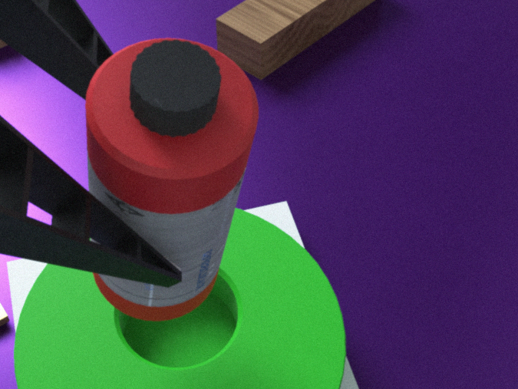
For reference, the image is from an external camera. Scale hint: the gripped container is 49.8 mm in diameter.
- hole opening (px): (178, 310)

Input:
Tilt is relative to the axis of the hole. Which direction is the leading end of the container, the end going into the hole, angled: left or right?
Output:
left

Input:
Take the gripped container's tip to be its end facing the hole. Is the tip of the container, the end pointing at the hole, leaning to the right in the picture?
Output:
No
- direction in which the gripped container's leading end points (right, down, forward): [-0.08, 0.51, 0.85]
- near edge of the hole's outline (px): (185, 365)
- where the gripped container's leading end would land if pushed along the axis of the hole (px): (161, 311)
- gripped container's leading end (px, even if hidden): (155, 263)
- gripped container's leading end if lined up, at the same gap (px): (173, 262)
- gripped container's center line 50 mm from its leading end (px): (161, 201)

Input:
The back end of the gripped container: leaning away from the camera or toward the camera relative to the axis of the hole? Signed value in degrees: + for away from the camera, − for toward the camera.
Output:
-7

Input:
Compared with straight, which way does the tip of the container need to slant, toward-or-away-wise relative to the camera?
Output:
Toward the camera
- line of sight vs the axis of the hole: 29°
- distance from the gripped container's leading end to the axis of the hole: 7.3 mm
